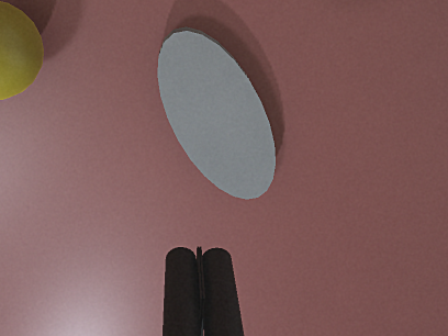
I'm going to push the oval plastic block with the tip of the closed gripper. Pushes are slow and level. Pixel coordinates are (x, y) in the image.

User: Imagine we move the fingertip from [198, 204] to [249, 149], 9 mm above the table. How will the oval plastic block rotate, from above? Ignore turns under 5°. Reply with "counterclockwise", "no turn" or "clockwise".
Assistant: counterclockwise
